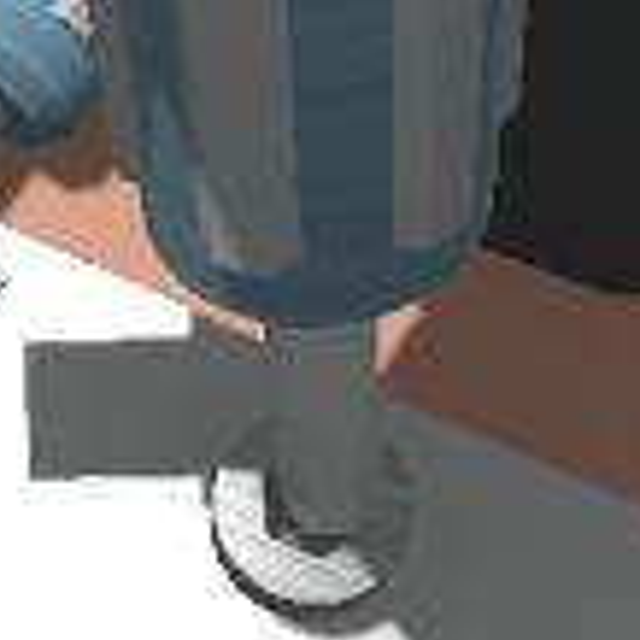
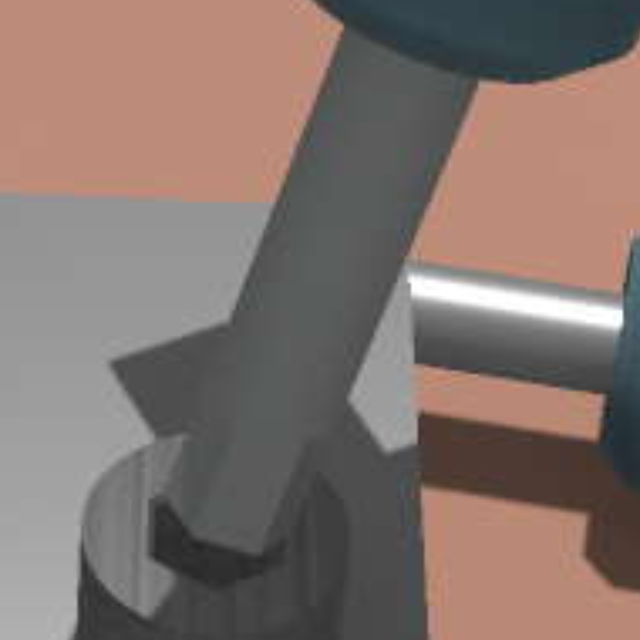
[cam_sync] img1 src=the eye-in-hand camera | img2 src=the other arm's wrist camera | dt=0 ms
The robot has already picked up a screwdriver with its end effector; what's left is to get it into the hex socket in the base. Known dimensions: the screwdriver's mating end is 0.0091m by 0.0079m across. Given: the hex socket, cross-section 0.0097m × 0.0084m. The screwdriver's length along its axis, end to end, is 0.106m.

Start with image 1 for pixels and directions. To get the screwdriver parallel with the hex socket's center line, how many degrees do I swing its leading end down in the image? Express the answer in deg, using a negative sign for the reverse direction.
-20
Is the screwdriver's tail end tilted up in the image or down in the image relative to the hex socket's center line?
Up
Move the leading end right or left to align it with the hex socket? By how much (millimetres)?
Left, 1 mm
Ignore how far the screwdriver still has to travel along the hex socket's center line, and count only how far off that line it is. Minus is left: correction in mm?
-1 mm
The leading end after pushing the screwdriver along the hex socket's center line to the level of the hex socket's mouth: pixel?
[327, 504]
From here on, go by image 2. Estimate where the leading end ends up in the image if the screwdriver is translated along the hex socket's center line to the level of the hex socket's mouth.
[222, 543]
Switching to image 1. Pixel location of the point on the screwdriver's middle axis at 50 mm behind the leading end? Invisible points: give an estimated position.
[310, 121]
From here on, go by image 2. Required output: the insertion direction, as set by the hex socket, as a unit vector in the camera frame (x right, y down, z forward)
[-0.06, 0.72, 0.69]
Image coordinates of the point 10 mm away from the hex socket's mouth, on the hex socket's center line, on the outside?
[224, 428]
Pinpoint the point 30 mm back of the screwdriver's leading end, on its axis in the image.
[377, 140]
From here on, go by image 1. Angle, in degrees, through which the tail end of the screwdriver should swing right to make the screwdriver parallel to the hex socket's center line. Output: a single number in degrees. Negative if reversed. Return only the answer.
6
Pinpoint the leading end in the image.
[330, 499]
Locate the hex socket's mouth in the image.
[314, 503]
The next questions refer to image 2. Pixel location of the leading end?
[224, 519]
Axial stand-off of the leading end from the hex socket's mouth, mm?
2 mm
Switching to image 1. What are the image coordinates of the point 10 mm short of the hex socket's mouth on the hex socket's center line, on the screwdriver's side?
[324, 480]
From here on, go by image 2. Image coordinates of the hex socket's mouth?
[216, 530]
